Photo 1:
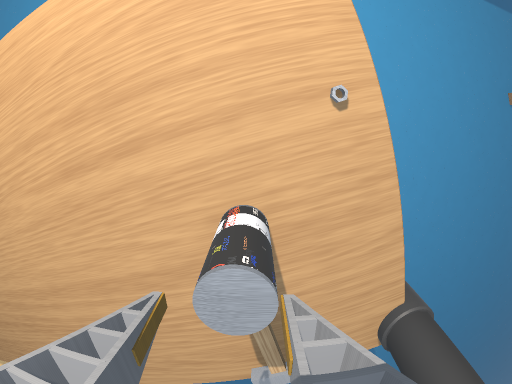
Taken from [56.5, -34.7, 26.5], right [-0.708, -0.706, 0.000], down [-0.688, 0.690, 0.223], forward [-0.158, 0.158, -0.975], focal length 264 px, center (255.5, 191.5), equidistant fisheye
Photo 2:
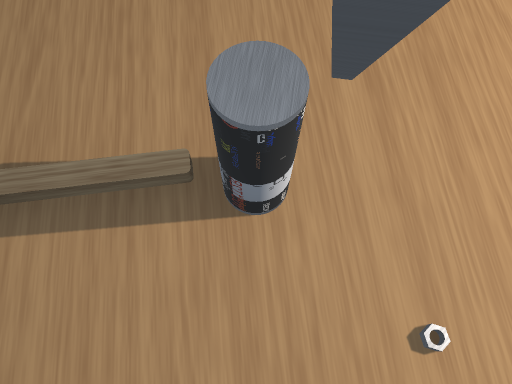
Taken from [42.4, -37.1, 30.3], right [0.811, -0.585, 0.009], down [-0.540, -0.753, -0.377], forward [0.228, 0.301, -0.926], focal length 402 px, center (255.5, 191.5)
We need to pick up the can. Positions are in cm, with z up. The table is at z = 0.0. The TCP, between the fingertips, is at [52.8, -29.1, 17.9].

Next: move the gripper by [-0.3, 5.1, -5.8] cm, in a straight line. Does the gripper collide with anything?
Yes

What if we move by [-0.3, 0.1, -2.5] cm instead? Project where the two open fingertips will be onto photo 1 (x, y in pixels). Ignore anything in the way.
[184, 276] and [278, 277]

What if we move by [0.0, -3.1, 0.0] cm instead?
[214, 256] and [340, 253]

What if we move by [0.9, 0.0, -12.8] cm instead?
[204, 203] and [259, 203]

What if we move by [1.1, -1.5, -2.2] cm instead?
[179, 239] and [283, 239]
